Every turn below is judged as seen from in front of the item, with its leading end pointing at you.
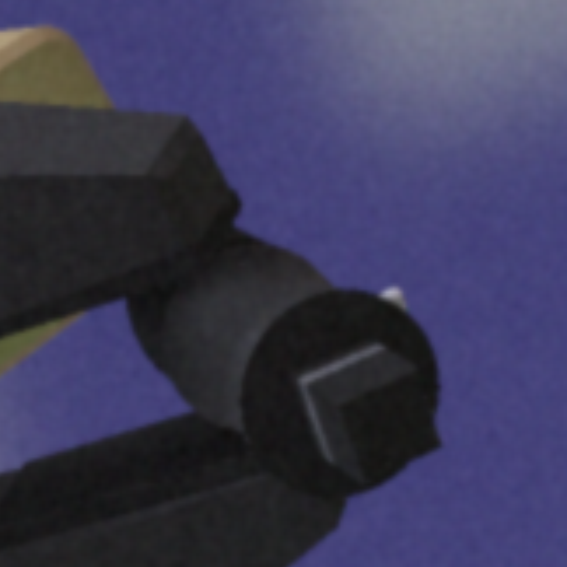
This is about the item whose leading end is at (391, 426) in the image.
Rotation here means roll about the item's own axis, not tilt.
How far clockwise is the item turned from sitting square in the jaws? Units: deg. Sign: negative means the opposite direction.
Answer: 8
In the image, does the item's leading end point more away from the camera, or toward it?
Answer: toward
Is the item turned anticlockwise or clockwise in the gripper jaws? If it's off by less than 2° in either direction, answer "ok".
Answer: clockwise
